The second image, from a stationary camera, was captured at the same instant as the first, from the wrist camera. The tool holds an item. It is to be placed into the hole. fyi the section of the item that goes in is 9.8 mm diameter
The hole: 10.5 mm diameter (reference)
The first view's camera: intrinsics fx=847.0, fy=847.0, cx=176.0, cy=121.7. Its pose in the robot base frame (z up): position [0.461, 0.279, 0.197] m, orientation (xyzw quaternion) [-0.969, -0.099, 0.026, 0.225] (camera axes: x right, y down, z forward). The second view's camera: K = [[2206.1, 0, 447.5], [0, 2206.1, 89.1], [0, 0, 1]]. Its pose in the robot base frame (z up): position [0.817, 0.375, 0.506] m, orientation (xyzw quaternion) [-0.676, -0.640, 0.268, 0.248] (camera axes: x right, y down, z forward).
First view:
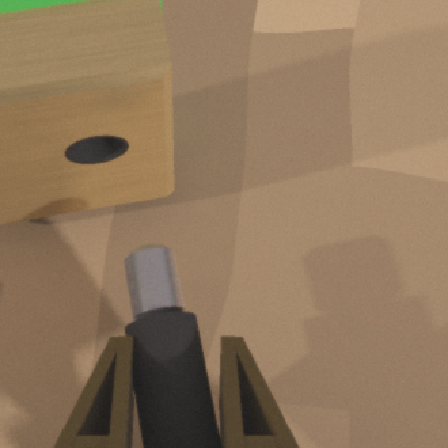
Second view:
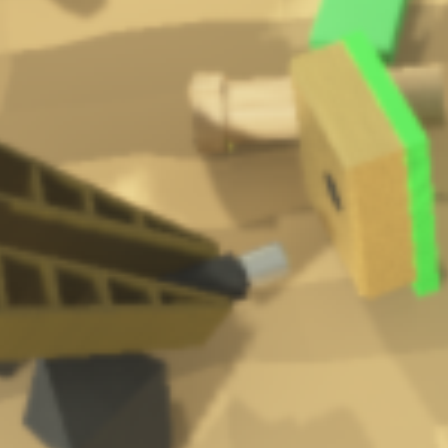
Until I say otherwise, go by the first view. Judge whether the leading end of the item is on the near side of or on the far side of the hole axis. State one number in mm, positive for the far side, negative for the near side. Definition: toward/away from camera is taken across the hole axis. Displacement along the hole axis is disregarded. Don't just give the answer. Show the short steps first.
The first view: tip at x=147, y=249, hole at x=96, y=150
The second view: tip at x=287, y=256, hole at x=333, y=191
Let g be the gap along the axis, d the offset away from the first view's camera, and s the offset to the right in the first view
s ≈ 6.4 mm
In the first view it looks 20.2 mm out along the axis: 0.91 g + 0.42 d - 0.01 s = 20.2
In the second view it looks 12.3 mm across the axis (down is positive): 0.63 d + 0.78 s = 12.3
Solving: g = 16.9 mm, d = 11.6 mm
So: 11.6
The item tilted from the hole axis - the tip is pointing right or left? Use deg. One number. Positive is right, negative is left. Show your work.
Tip at x=147, y=249
30 mm back along its center line: x=176, y=412
If it were straight, that would be at x=175, y=413
The difference has a component of 1.3 px right
At about 5.74 px/mm, that's 1.3 / 5.74 = 0.2 mm
Its rear end leans asin(0.2 / 30) = 0° that way
So: 0
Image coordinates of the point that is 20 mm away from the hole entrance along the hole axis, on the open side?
x=112, y=252
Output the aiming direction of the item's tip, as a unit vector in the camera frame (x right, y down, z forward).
[-0.18, -0.88, 0.44]
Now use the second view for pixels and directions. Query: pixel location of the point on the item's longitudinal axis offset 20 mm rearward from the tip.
x=217, y=282
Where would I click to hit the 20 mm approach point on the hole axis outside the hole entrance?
x=263, y=216
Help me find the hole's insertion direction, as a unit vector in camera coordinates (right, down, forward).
[0.91, -0.33, 0.25]
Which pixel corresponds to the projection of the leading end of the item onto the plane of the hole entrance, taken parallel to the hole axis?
x=345, y=235
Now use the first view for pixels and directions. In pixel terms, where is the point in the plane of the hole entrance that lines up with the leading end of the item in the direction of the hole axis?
x=133, y=169
